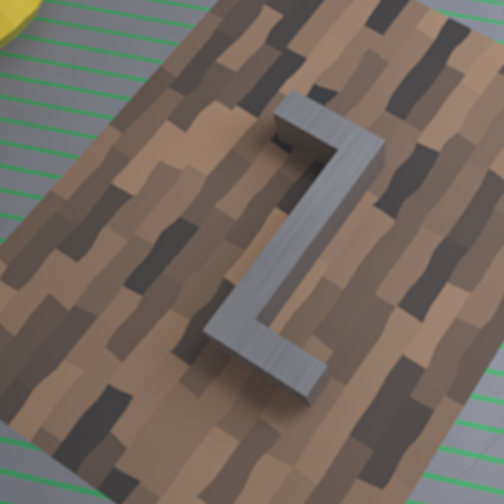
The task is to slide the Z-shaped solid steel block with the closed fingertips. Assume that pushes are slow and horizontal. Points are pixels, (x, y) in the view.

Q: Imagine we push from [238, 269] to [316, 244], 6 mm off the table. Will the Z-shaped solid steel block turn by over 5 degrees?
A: Yes
